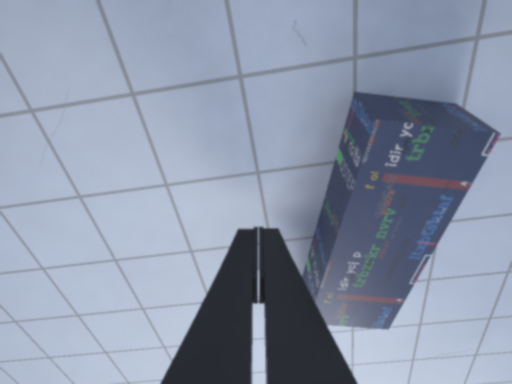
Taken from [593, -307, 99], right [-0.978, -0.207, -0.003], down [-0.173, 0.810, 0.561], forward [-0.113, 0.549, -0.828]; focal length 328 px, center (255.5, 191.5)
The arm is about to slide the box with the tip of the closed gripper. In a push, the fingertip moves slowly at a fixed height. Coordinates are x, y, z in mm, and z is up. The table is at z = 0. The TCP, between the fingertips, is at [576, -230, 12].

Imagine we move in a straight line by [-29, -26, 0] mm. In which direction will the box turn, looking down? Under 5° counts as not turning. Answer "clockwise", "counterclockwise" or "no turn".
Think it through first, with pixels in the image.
The push goes from [258, 239] to [365, 195].
In the image, it goes mostly right.
The center of mass is at [373, 226].
The push's line passes above the center of mass.
Pushing right, above the center of mass, turns it clockwise.
Answer: clockwise
